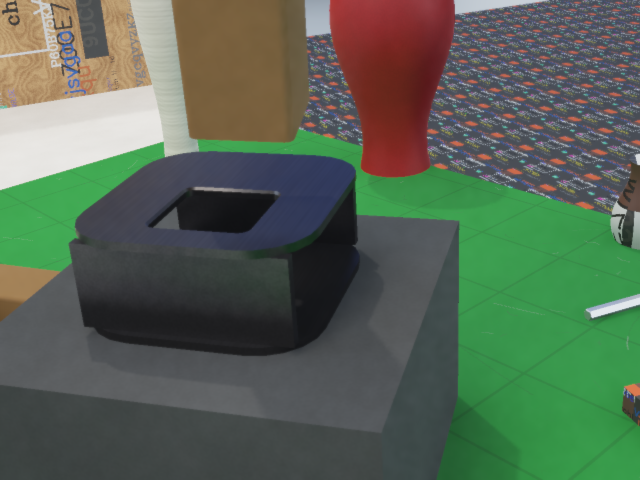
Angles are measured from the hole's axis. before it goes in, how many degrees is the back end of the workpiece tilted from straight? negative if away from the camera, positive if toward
+9°
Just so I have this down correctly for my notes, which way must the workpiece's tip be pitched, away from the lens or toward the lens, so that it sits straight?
Toward
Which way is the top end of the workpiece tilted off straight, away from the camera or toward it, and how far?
Toward the camera, 9 degrees
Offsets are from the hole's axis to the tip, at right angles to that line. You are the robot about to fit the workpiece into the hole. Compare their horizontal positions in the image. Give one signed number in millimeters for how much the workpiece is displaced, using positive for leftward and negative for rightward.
-11 mm
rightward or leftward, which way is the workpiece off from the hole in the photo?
rightward
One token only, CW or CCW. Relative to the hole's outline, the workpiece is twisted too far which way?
CCW
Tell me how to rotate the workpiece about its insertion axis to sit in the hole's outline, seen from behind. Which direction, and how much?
Clockwise, 7 degrees
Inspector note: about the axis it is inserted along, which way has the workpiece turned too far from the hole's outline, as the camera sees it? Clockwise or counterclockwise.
counterclockwise
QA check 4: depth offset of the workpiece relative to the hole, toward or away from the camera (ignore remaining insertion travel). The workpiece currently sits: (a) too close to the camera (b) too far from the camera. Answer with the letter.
b
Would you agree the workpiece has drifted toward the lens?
No
